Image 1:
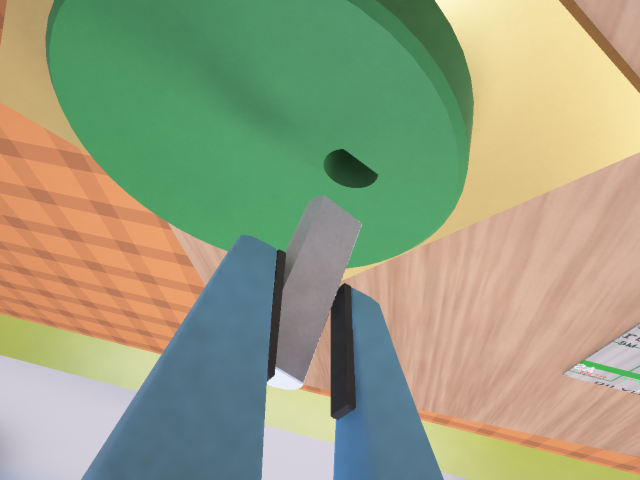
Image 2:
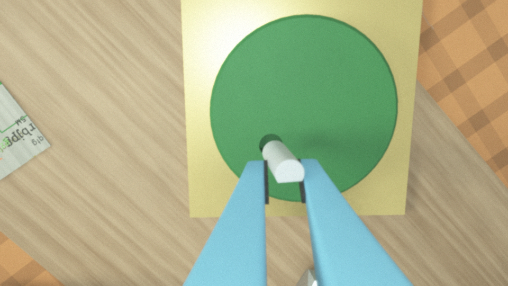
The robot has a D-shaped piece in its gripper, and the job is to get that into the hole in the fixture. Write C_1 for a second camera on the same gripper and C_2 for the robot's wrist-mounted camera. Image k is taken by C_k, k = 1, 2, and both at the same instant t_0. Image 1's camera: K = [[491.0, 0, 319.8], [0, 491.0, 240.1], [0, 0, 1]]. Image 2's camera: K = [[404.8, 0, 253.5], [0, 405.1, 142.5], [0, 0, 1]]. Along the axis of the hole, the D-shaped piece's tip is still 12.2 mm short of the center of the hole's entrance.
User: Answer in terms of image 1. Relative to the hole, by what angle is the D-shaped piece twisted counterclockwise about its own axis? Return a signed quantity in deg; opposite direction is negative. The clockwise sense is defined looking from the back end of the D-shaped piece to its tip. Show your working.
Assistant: Across its tip, its midline runs from (312, 198) to (356, 231)
Matched to the hole, that would run from (312, 198) to (355, 231)
So it's rolled about 2° counterclockwise
Answer: 2
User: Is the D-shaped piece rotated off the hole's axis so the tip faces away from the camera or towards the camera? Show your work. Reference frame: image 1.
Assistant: Tip at (334, 215)
20 mm back along its center line: (296, 305)
If it were straight, that would be at (306, 311)
The difference has a component of 2.5 px towards the camera
At about 2.59 px/mm, that's 2.5 / 2.59 = 1.0 mm
Its back end leans asin(1.0 / 20) = 3° that way, so its tip points away from the camera
Answer: Away
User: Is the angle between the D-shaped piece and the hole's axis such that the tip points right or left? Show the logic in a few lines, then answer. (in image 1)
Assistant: Tip at (334, 215)
20 mm back along its center line: (296, 305)
If it were straight, that would be at (306, 311)
The difference has a component of 11.0 px left
At about 6.23 px/mm, that's 11.0 / 6.23 = 1.8 mm
Its back end leans asin(1.8 / 20) = 5° that way, so its tip points right
Answer: Right
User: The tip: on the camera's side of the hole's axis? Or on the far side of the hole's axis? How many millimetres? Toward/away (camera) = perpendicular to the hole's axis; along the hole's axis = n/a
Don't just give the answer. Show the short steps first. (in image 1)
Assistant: Image 1: tip at (334, 215), hole at (350, 169)
Image 2: tip at (274, 152), hole at (271, 145)
Let g be the gap along the axis, d the offset away from image 1's camera, and s the offset to the right in image 1
s ≈ -0.5 mm
In image 1 it looks 8.8 mm out along the axis: 0.75 g + 0.66 d = 8.8
In image 2 it looks 3.2 mm out along the axis: 0.24 g - 0.95 d + 0.21 s = 3.2
Solving: g = 12.1 mm, d = -0.4 mm
Answer: 0.4 mm to the camera's side
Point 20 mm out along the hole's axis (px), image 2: (274, 156)
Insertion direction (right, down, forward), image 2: [-0.03, -0.22, 0.97]
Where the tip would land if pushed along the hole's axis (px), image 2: (272, 145)
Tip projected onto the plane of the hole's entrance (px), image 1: (348, 167)
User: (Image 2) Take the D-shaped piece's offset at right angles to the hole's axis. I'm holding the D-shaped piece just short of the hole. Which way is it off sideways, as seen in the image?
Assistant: Right.
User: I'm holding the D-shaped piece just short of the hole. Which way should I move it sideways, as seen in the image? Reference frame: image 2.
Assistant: Left.
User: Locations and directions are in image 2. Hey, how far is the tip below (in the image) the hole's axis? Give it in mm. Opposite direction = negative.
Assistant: 0.2
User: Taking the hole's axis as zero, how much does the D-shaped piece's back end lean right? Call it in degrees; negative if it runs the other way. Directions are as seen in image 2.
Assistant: 6
